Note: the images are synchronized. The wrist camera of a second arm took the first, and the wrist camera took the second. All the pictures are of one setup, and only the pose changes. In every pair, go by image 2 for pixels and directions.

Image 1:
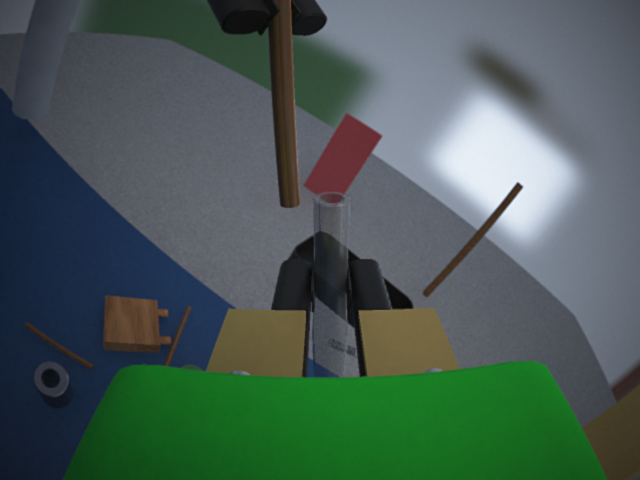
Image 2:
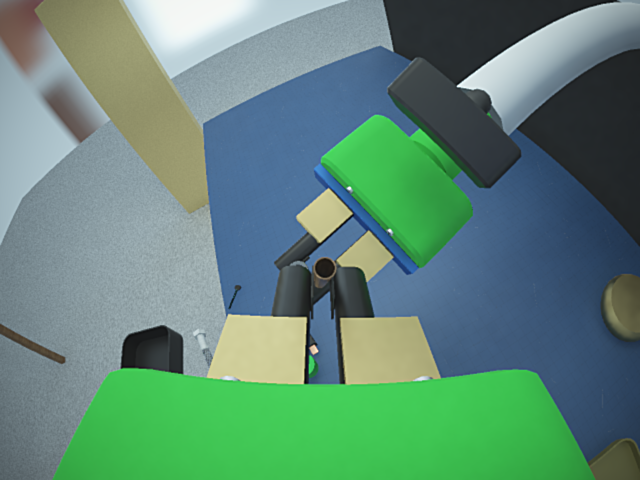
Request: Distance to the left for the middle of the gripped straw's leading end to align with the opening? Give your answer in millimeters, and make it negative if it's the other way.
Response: 11.1

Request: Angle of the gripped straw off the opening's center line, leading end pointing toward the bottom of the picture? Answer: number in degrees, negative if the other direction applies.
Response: -1

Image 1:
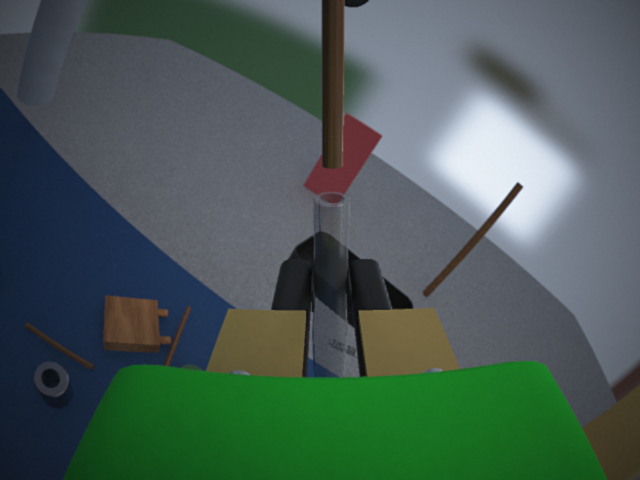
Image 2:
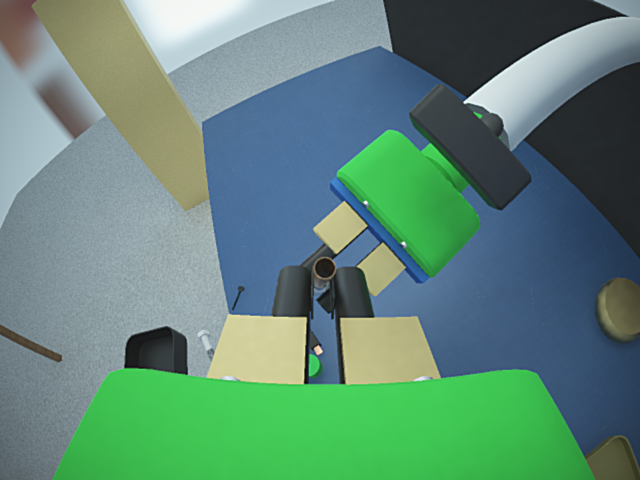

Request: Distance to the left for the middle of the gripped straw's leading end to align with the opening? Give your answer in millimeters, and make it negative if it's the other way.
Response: 0.0

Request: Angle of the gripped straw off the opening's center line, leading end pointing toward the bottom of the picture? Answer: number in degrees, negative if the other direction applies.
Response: 0

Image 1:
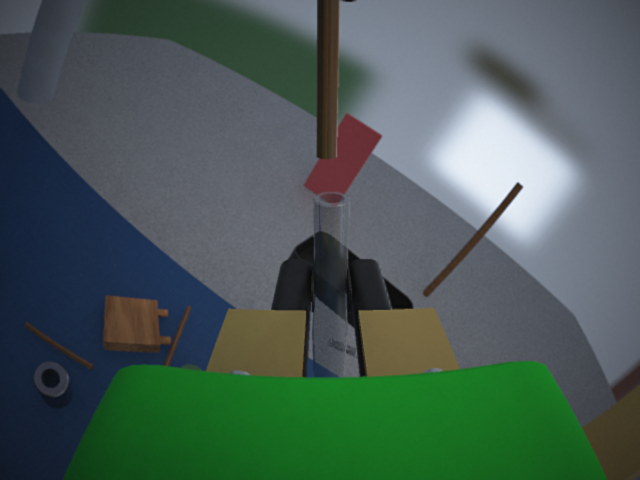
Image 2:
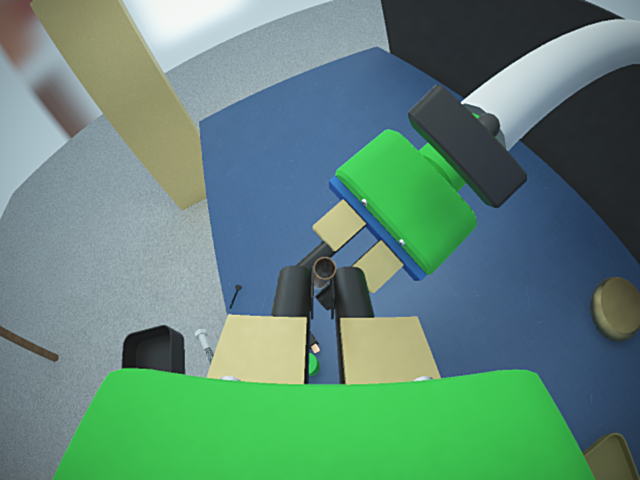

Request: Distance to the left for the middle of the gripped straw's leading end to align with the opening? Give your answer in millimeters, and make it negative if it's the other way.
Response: 0.1

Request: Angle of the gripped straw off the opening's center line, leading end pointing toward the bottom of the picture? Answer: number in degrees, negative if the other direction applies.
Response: 0

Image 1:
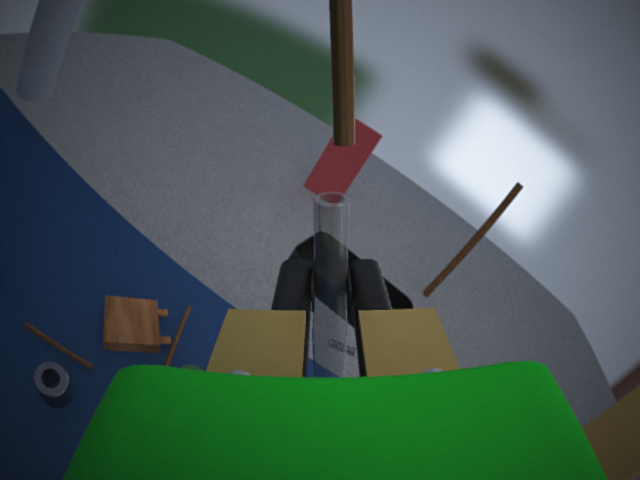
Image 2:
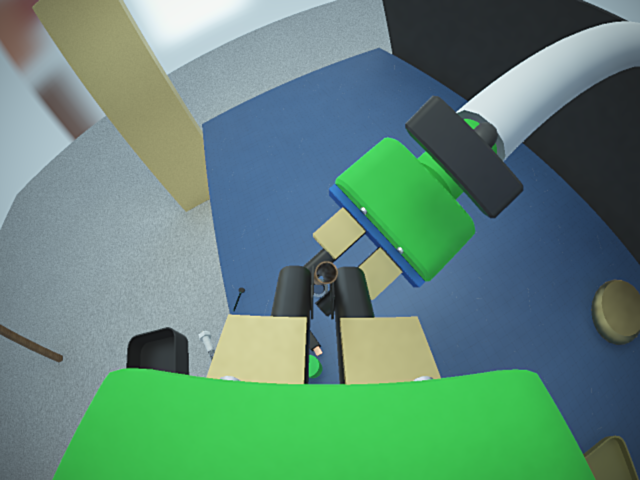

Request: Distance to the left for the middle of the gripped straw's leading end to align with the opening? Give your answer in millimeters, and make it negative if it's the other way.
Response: -0.2

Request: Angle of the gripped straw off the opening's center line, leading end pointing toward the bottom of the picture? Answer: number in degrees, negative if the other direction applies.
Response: -2

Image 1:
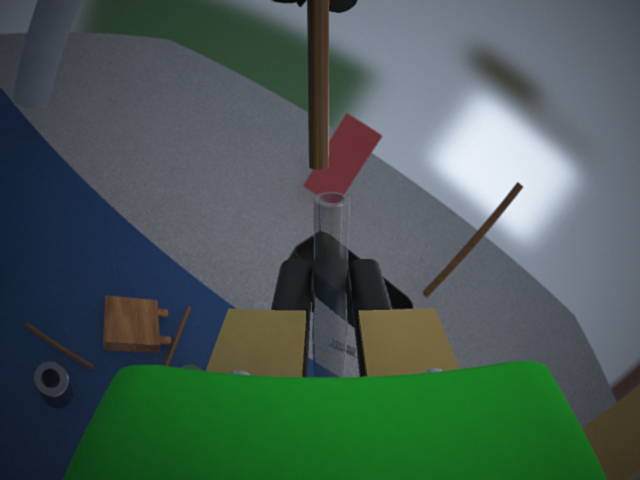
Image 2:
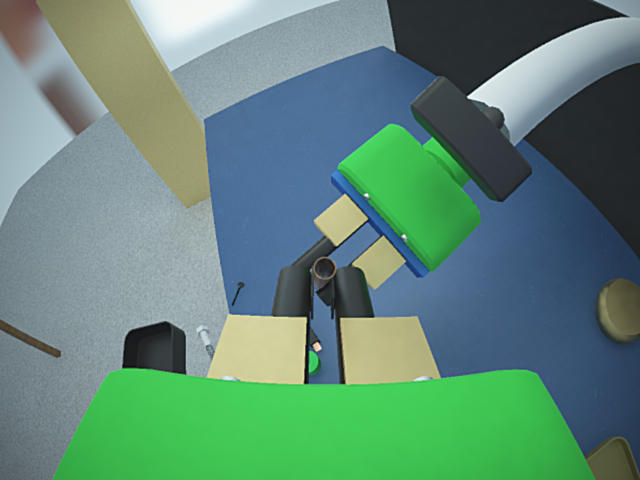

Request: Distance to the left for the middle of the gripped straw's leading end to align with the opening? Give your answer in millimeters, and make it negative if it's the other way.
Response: 0.3

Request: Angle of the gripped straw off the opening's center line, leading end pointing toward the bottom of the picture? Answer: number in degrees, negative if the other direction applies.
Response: 0

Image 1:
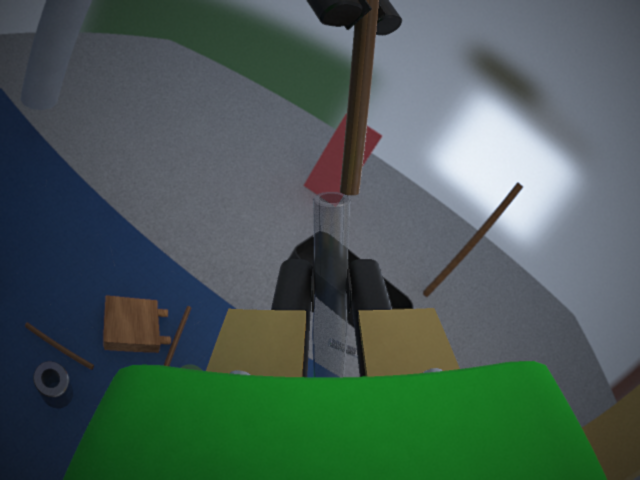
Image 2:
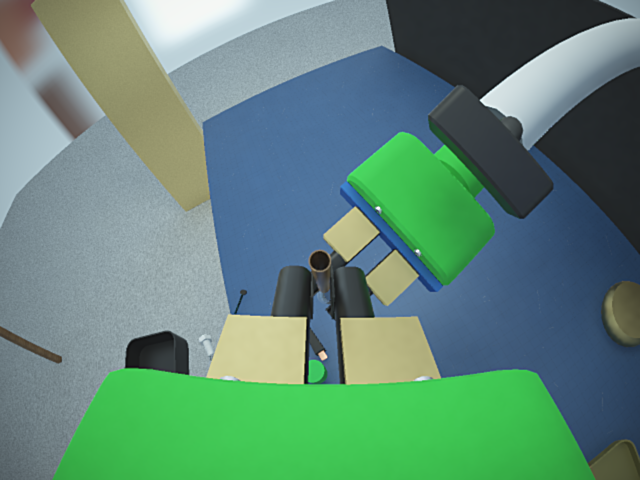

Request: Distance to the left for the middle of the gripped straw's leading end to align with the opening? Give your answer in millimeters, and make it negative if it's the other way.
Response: -3.9

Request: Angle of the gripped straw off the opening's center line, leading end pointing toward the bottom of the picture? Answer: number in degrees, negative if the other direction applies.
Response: 3
